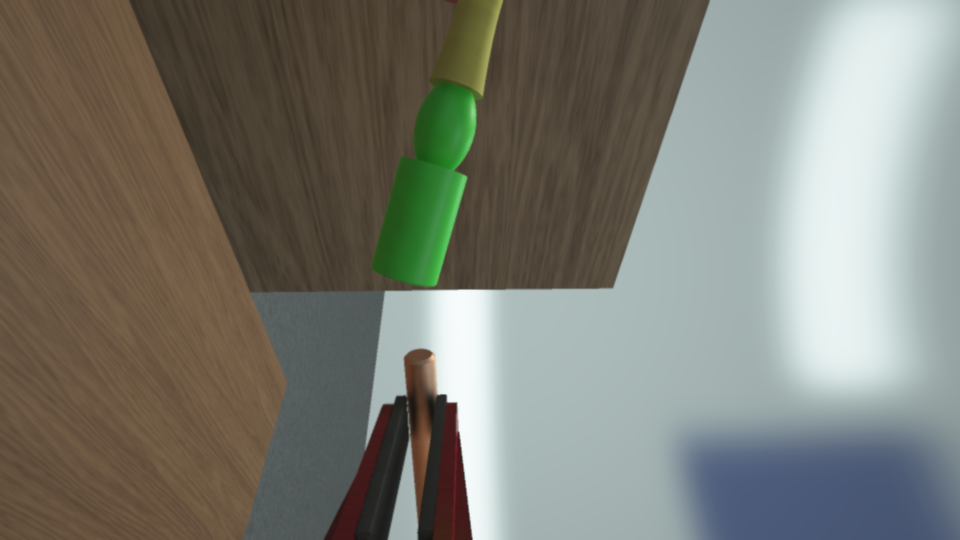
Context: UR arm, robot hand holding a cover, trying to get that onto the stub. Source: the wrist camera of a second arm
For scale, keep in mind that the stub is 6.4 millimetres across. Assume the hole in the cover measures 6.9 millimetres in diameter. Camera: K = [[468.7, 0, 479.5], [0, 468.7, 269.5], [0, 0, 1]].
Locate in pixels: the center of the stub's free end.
(419, 354)

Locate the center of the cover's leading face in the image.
(403, 276)

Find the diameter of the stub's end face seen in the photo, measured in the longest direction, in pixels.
26 px

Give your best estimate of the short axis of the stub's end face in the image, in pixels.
12 px

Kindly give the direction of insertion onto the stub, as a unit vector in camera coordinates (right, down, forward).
[0.03, 0.95, 0.31]

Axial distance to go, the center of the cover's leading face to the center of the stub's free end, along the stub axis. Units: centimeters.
1.71 cm

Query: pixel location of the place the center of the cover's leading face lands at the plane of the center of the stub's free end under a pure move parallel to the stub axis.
(410, 359)

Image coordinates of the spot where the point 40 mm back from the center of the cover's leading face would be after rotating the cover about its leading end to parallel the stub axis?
(384, 36)

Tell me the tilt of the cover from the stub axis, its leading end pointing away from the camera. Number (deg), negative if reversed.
-8

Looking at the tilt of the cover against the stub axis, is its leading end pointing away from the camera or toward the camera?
Toward

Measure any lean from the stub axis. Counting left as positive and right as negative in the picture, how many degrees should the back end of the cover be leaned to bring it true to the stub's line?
20°

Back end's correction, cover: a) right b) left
b

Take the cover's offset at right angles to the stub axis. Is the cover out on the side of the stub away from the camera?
No

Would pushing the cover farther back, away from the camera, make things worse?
No
